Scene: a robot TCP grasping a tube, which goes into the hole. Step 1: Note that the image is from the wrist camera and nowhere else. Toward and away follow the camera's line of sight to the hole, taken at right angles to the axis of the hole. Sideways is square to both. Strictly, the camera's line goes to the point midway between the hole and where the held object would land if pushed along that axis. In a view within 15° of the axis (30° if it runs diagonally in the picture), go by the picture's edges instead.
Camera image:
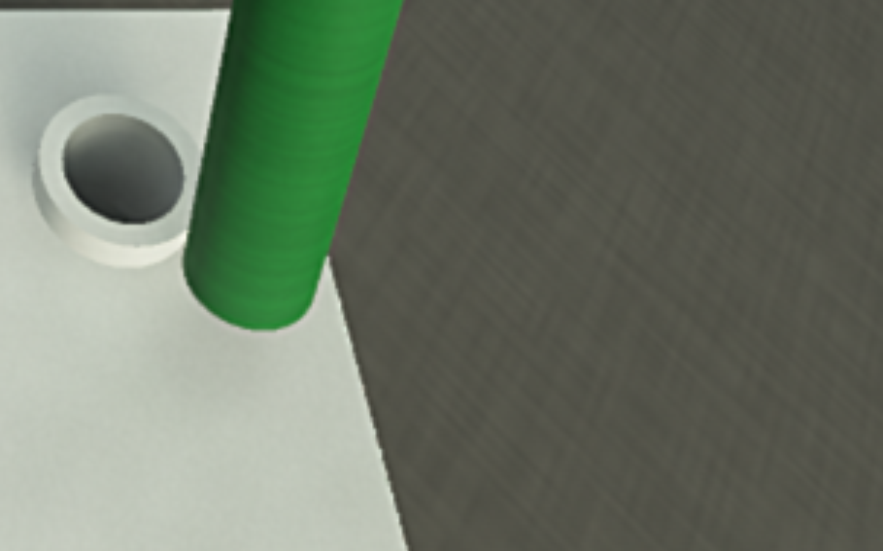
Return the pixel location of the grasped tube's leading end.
(248, 273)
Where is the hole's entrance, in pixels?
(122, 167)
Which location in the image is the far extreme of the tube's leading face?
(270, 228)
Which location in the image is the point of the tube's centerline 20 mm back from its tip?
(274, 164)
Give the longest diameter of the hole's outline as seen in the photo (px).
128
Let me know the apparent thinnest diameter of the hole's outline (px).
105
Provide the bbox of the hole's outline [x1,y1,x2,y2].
[62, 114, 184, 224]
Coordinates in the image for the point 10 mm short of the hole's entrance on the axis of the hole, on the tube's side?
(138, 129)
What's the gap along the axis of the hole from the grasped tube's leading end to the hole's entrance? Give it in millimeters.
5 mm
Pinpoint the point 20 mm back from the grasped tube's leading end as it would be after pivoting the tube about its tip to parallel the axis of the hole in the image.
(297, 196)
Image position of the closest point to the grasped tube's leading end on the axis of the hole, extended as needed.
(130, 149)
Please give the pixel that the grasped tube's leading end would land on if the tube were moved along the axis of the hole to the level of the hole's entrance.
(237, 290)
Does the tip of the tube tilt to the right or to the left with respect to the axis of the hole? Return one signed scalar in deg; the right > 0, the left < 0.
+9
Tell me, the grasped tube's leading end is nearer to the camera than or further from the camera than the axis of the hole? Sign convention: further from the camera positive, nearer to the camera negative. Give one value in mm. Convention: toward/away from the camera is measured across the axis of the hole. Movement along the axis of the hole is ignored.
-7
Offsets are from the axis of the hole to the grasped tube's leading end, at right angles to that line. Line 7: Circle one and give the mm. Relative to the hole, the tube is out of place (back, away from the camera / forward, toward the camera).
Forward, toward the camera, 7 mm
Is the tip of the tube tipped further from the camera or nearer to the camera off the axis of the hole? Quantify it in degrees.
7° nearer
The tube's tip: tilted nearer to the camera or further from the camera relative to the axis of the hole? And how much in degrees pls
7° nearer
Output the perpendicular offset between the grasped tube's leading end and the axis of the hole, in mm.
19
